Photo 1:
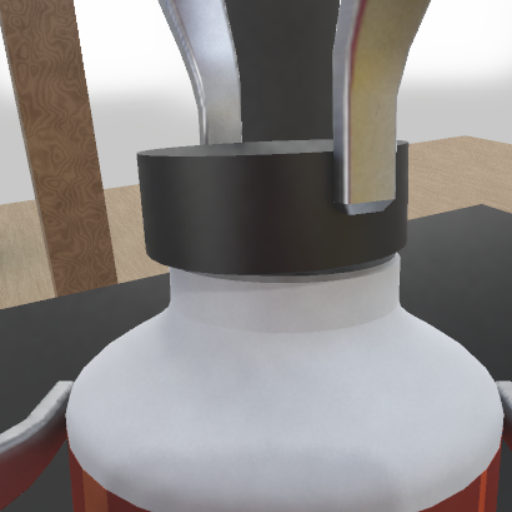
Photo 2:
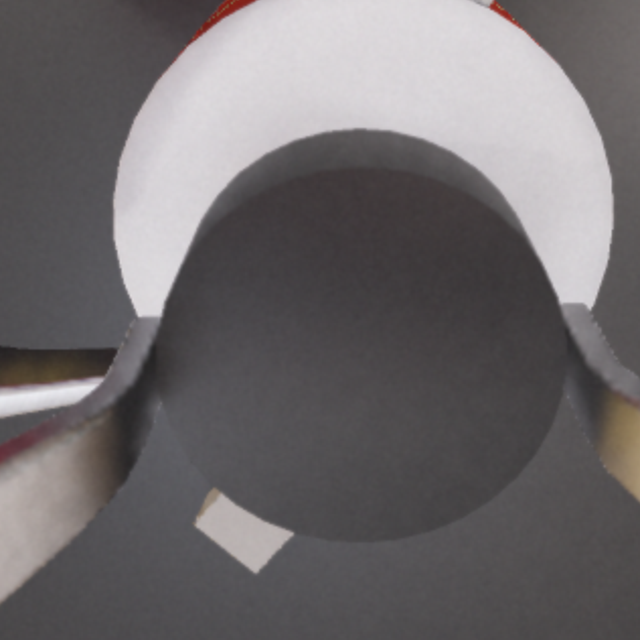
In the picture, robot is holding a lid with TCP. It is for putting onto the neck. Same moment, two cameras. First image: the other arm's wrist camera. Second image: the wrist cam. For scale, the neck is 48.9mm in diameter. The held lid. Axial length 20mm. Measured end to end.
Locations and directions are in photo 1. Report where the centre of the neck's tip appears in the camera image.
[284, 248]

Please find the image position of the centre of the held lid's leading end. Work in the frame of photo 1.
[276, 240]

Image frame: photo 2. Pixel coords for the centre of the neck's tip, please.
[368, 308]

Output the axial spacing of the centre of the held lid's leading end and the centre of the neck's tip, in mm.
2.2 mm

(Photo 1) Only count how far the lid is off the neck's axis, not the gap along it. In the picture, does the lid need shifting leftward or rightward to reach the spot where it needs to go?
It needs shifting rightward.

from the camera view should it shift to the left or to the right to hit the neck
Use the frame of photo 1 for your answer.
to the right

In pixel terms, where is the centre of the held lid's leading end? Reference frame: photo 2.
[360, 300]

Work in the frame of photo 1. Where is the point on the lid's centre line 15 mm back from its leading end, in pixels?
[273, 168]

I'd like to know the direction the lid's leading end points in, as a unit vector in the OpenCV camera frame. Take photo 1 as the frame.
[0.04, 0.97, 0.23]

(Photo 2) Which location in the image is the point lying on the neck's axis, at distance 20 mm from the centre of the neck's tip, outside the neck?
[372, 380]

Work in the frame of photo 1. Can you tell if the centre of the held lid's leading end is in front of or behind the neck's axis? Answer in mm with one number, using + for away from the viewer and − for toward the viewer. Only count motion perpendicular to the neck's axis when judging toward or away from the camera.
-2.3

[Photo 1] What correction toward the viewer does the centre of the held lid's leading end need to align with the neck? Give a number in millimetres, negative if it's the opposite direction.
-2.3

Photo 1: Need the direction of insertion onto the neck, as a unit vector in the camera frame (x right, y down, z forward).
[0.00, 0.98, 0.21]

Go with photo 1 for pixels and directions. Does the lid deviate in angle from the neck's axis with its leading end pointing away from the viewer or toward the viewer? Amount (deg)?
away, 1°

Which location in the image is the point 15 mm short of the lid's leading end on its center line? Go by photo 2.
[361, 348]

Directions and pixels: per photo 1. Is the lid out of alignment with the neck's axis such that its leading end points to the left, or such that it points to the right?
right

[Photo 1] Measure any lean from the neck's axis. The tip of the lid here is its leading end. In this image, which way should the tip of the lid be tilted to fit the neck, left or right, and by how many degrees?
Left, 2 degrees

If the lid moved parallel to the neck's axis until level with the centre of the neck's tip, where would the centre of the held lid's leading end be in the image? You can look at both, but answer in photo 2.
[360, 293]

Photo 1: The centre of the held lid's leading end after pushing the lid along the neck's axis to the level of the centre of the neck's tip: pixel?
[276, 251]
